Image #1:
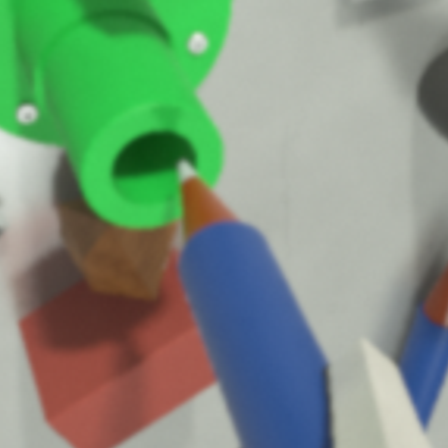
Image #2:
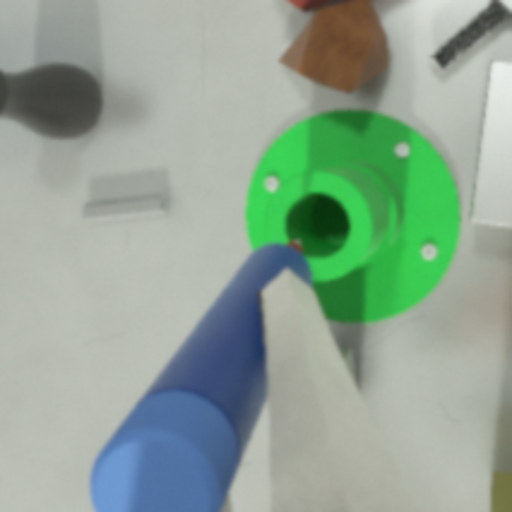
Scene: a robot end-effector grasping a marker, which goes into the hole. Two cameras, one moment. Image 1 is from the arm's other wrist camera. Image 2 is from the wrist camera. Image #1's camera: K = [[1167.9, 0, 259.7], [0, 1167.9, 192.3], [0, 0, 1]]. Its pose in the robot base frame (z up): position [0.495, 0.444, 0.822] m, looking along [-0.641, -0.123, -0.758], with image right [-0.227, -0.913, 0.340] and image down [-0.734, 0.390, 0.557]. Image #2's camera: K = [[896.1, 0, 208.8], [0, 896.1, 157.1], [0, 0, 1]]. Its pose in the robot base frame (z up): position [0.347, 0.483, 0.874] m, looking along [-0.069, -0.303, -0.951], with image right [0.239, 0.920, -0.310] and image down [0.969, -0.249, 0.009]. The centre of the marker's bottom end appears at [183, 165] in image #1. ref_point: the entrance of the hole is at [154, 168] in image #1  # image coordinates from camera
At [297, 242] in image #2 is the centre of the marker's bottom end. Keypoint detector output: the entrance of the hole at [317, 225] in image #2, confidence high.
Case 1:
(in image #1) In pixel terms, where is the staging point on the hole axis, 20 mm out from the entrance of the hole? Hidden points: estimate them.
[183, 226]
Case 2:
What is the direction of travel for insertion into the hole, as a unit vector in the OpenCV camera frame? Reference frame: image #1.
[-0.34, -0.56, 0.76]
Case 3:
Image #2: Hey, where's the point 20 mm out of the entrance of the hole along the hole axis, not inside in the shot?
[301, 231]
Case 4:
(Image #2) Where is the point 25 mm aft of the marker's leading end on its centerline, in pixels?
[283, 266]
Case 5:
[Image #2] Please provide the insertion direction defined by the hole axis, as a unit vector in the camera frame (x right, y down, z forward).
[0.31, -0.01, 0.95]
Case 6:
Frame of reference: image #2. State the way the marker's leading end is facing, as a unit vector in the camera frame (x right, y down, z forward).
[0.22, -0.13, 0.97]
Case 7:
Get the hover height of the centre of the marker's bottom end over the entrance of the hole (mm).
6.7 mm
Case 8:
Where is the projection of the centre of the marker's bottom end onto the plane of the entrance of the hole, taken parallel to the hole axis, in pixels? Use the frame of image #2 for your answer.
[302, 240]
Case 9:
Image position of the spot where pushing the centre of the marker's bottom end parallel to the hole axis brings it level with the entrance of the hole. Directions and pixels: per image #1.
[173, 147]
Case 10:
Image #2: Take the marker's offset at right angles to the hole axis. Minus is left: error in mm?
-4.0 mm
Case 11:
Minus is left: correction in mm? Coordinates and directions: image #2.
4.0 mm
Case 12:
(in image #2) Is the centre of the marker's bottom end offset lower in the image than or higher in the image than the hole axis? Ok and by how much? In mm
lower, 4.2 mm
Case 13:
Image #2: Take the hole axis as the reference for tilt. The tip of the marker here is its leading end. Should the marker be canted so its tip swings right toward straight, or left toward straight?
Right
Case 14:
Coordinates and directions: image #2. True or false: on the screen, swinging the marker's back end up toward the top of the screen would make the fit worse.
False
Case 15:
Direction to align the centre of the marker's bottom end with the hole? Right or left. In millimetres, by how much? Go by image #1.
left, 5.2 mm
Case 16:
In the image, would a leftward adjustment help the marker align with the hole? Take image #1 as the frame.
Yes
